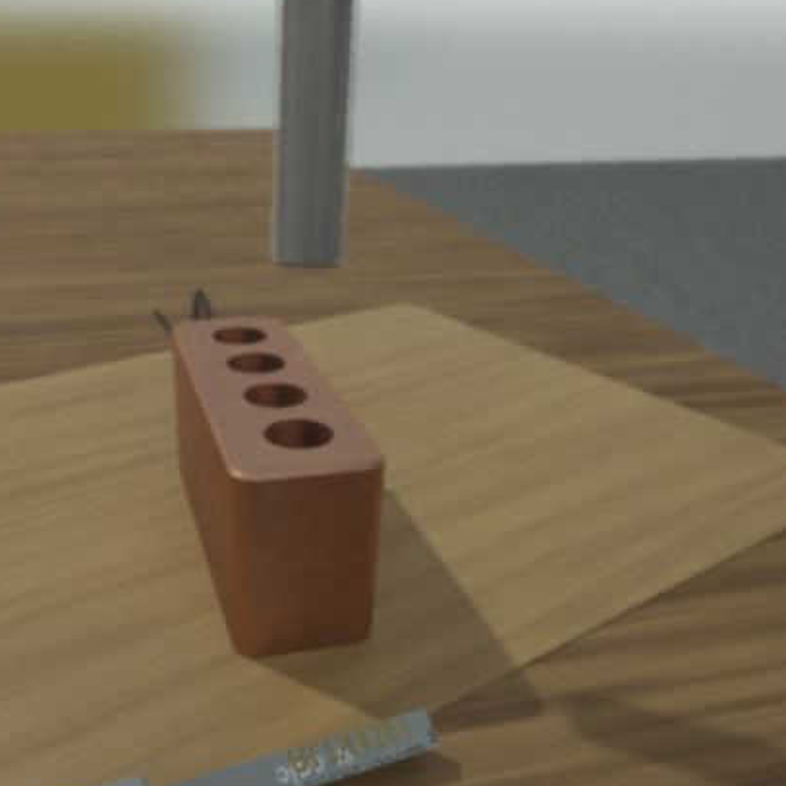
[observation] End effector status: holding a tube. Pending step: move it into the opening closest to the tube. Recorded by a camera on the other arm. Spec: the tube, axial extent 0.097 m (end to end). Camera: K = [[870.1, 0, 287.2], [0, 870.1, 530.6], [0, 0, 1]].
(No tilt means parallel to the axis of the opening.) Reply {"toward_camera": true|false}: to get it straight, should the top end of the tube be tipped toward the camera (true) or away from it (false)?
{"toward_camera": true}
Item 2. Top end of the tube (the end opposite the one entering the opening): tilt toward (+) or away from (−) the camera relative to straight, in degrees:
-8°
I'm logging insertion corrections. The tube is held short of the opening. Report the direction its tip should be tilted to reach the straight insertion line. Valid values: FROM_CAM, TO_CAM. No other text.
FROM_CAM
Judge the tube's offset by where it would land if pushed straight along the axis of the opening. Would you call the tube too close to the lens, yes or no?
No
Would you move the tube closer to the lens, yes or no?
Yes
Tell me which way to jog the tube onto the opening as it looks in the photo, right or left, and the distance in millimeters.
Left, 1 millimeter
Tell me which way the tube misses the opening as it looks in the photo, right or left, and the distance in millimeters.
Right, 1 millimeter
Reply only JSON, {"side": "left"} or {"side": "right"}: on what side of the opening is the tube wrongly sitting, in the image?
{"side": "right"}
